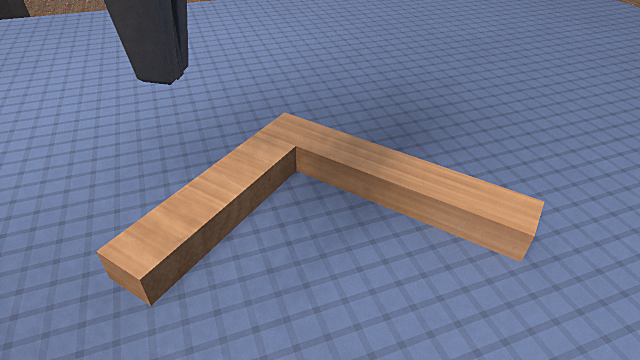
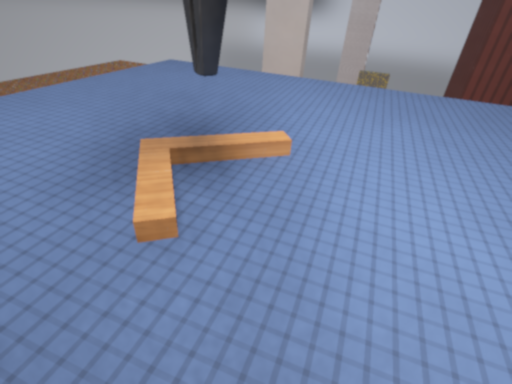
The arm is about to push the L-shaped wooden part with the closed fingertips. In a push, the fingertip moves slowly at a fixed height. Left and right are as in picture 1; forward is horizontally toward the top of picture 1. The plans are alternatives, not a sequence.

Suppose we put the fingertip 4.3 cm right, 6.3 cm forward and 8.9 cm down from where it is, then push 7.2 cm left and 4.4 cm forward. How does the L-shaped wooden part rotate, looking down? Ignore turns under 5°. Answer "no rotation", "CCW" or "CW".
no rotation

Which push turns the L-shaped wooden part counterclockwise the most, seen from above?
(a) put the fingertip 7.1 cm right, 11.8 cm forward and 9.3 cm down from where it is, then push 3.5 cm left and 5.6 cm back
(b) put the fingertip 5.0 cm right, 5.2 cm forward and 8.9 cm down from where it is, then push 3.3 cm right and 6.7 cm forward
(b)

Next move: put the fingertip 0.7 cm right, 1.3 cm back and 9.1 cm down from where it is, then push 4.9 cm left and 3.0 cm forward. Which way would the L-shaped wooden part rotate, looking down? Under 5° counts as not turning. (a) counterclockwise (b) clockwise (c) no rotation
b

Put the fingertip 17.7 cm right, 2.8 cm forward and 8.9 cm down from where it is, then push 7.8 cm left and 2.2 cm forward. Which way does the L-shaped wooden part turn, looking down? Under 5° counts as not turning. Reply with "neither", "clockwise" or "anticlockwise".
neither

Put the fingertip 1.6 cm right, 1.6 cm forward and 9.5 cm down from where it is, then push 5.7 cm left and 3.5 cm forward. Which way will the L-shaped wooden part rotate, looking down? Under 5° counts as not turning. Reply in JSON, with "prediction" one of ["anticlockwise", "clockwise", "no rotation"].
{"prediction": "clockwise"}

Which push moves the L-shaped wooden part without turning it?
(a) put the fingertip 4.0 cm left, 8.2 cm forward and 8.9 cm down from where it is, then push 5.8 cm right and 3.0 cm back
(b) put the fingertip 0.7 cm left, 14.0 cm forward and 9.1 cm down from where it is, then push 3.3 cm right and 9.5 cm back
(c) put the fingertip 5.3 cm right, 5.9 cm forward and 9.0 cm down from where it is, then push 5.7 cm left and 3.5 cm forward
(c)

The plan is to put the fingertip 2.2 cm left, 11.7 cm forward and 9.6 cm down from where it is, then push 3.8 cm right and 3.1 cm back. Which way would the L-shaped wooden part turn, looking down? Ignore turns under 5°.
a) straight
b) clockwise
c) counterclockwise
a

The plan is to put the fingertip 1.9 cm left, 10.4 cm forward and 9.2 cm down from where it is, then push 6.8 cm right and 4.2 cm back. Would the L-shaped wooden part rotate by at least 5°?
No.
